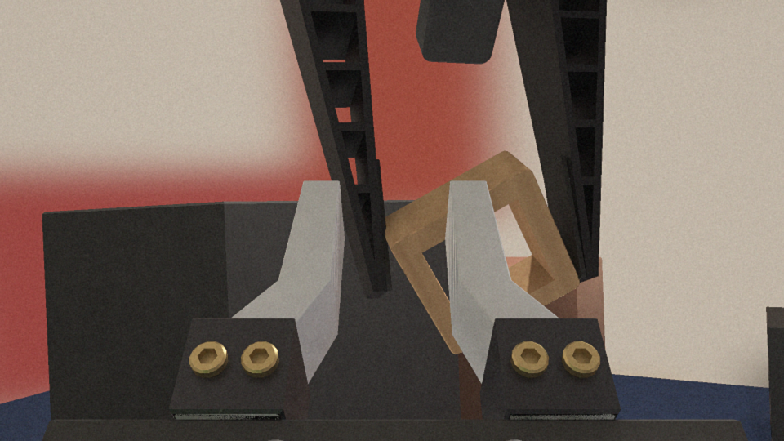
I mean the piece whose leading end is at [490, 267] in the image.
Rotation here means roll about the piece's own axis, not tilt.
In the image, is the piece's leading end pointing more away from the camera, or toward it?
toward
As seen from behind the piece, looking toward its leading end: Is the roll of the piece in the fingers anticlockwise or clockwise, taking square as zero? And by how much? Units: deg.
clockwise, 30°
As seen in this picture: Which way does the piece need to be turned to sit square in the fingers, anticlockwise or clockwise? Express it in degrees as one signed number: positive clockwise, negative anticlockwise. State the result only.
30
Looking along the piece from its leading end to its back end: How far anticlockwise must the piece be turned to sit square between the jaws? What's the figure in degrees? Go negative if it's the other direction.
-30
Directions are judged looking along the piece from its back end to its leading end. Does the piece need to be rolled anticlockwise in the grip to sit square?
yes
